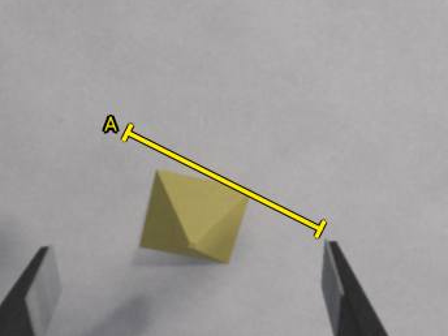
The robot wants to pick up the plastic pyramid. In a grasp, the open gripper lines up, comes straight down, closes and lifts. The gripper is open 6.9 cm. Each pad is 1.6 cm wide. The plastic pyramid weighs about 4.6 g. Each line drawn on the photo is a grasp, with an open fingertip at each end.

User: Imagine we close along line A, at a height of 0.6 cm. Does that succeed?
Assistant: No.
